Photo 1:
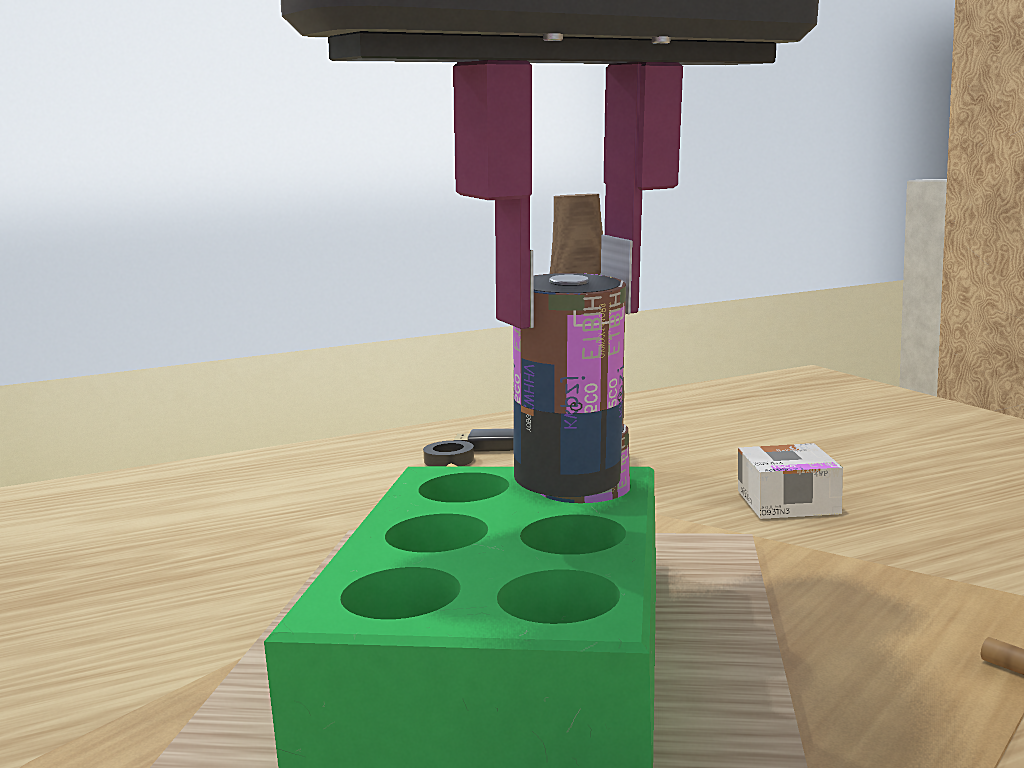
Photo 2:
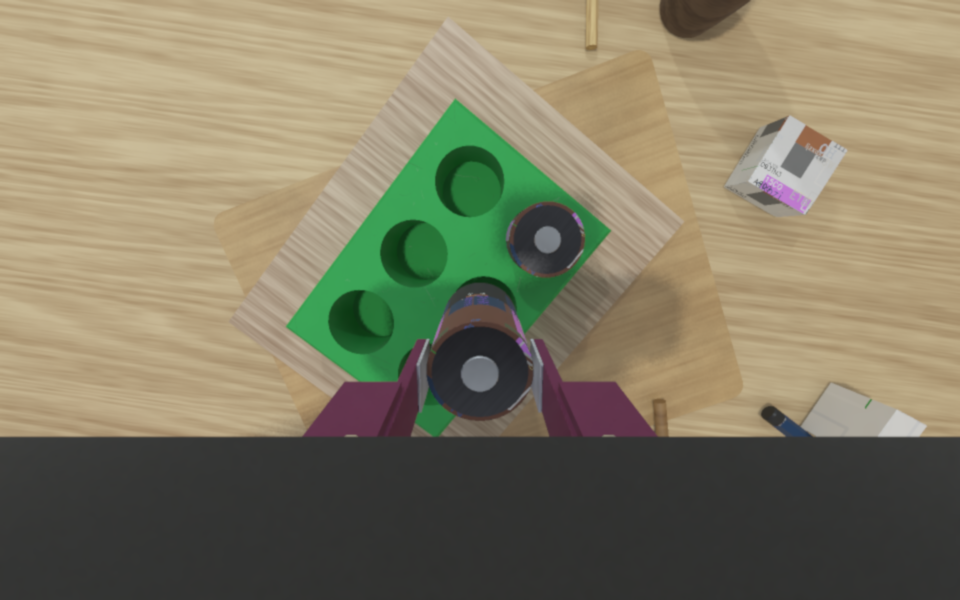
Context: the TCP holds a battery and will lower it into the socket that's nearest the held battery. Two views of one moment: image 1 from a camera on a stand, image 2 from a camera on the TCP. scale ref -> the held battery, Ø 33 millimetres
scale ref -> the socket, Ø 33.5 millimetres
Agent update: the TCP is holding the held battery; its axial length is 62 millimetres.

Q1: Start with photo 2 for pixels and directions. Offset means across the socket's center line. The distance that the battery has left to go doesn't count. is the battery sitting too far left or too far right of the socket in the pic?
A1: too far left
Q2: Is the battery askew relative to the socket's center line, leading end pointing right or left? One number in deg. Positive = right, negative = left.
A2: 0
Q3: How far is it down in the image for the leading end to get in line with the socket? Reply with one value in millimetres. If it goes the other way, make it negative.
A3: -0.8
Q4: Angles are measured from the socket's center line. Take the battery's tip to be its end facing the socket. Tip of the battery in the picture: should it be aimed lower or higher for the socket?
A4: lower
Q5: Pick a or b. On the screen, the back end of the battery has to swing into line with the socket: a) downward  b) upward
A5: b
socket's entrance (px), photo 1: (572, 533)
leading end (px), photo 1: (567, 476)
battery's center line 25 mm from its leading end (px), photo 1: (567, 399)
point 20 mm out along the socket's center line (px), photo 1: (570, 473)
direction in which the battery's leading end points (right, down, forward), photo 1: [0.01, 0.96, 0.28]
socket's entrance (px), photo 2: (483, 309)
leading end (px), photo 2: (479, 318)
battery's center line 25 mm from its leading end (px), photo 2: (479, 335)
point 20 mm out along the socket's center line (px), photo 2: (483, 316)
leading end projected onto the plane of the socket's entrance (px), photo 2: (480, 310)
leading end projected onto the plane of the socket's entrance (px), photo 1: (569, 535)
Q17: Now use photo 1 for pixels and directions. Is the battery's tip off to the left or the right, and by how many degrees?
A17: The left, 3°
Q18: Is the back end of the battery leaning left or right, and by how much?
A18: Right, 3°
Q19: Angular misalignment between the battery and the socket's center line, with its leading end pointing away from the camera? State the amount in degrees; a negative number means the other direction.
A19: +4
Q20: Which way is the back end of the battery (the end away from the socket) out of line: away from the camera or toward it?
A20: Toward it
